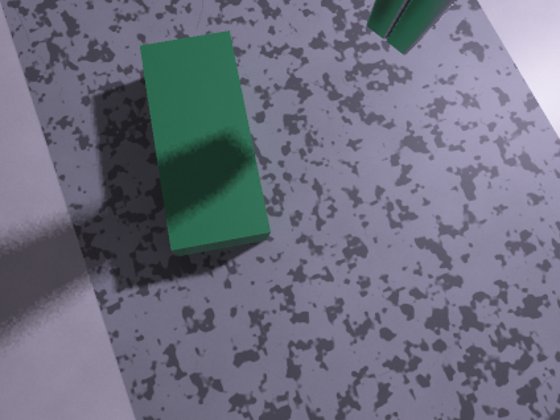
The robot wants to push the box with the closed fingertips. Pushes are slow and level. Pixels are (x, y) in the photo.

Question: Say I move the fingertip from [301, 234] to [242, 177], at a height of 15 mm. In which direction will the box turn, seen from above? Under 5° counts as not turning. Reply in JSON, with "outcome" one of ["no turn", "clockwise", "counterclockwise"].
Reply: {"outcome": "clockwise"}
